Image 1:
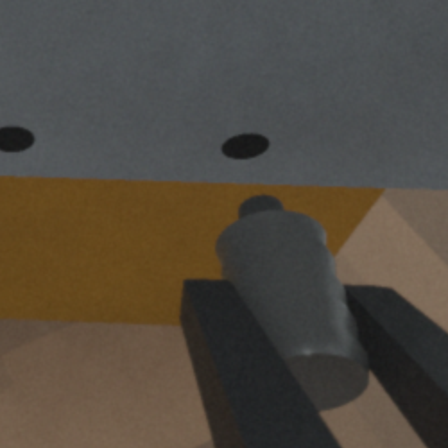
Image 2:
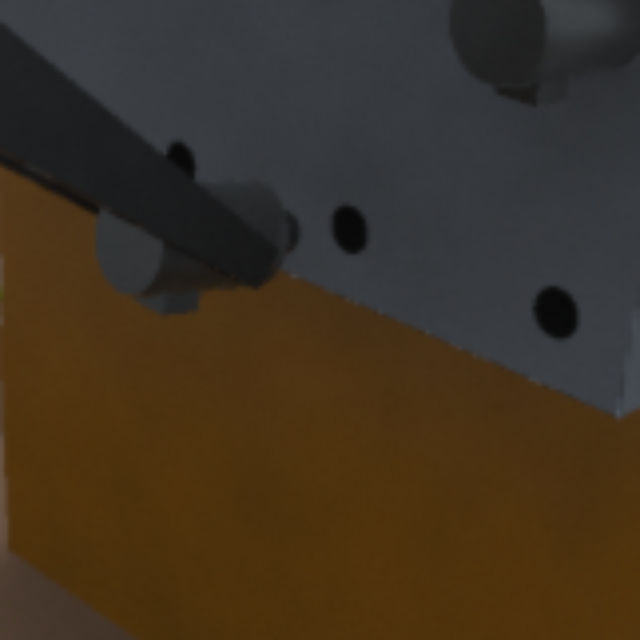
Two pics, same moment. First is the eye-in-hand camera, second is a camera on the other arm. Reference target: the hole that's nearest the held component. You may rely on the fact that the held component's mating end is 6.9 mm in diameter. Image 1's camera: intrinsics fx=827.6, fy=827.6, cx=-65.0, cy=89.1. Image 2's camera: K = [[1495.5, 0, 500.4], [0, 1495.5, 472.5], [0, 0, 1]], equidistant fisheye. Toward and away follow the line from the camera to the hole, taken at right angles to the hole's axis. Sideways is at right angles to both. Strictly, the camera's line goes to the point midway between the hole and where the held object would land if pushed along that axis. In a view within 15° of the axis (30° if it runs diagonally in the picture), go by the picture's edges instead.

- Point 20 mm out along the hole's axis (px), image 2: [257, 258]
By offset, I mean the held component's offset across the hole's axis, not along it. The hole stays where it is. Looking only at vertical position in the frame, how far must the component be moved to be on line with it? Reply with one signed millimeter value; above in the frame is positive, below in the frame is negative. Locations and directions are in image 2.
-2.7 mm
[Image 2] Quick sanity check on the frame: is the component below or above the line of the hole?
Above
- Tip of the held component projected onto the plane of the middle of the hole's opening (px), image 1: [243, 137]
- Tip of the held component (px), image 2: [284, 231]
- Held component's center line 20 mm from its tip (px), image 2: [183, 237]
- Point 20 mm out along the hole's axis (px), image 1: [269, 252]
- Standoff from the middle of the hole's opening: 13.8 mm
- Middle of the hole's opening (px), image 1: [245, 146]
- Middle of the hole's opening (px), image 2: [349, 229]
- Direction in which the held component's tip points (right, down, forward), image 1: [0.09, -0.65, 0.76]
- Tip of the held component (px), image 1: [260, 208]
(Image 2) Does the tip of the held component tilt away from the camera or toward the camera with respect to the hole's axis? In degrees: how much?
3° away
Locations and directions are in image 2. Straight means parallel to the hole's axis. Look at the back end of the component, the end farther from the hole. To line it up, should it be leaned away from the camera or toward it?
Away
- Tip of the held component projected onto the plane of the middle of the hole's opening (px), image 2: [346, 212]
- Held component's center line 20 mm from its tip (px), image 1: [289, 317]
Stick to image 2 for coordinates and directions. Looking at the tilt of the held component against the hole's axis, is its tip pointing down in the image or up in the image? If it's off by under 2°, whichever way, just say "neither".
Down
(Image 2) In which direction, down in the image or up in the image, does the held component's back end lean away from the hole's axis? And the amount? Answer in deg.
10° up
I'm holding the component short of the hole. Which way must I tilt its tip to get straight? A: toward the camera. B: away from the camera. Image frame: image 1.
A
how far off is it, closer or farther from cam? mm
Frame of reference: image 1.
closer, 2.7 mm
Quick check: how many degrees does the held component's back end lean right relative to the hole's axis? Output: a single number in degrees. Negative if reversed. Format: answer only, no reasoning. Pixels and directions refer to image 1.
2
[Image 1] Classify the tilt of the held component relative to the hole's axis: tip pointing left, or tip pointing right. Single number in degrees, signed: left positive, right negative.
2
